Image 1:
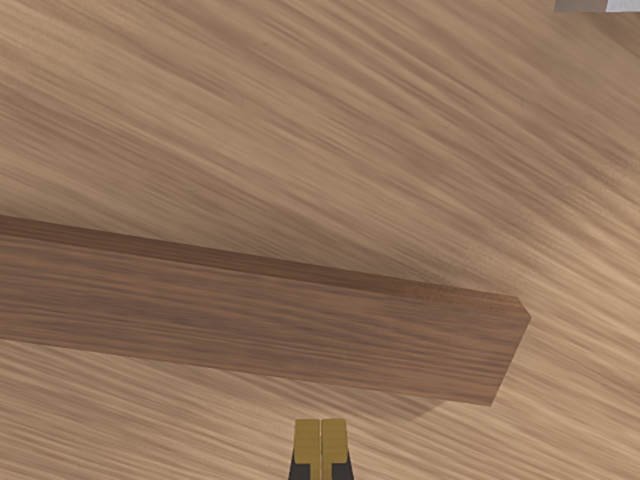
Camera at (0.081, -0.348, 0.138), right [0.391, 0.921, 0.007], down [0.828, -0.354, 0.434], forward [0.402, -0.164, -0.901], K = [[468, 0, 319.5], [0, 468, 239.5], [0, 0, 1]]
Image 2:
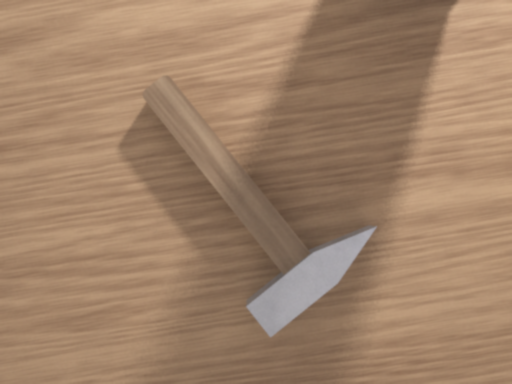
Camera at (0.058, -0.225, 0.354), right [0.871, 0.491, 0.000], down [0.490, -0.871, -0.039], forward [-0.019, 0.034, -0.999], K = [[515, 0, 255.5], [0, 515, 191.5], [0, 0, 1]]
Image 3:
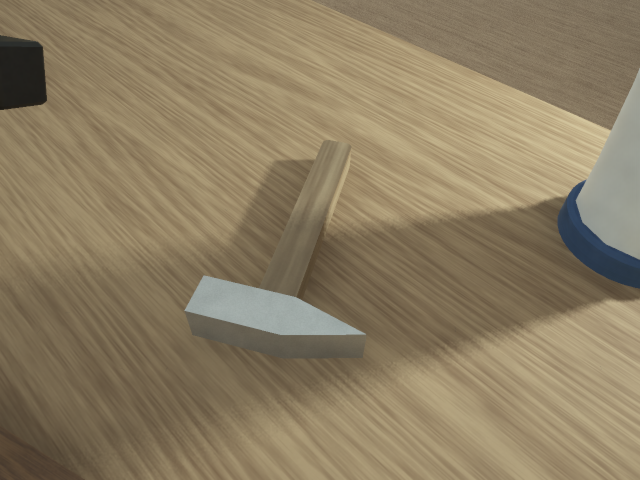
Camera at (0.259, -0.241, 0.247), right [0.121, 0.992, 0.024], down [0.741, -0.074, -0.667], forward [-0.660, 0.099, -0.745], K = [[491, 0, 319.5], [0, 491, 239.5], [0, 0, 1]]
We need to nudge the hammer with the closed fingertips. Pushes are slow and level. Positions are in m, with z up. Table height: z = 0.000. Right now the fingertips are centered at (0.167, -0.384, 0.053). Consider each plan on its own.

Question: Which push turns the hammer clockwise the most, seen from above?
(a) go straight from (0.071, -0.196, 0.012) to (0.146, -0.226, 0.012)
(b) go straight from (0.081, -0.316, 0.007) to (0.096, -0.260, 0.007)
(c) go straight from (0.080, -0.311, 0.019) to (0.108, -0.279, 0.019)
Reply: (a)

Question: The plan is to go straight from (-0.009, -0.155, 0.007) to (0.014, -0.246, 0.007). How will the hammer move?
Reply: It slides, and turns counterclockwise by about 35° (seen from above).

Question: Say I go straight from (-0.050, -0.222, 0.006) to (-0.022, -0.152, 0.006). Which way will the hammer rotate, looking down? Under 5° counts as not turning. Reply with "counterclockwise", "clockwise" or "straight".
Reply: clockwise

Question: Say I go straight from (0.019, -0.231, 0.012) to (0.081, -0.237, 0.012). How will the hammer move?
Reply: It slides, and turns clockwise by about 25° (seen from above).

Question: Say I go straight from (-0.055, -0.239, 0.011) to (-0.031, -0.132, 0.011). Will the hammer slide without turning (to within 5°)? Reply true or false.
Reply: false

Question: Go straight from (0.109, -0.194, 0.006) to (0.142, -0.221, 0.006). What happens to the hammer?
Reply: It slides, and turns clockwise by about 30° (seen from above).

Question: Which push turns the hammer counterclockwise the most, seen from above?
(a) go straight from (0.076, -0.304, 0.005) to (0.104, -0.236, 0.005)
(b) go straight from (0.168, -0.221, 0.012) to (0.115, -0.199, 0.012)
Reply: (b)
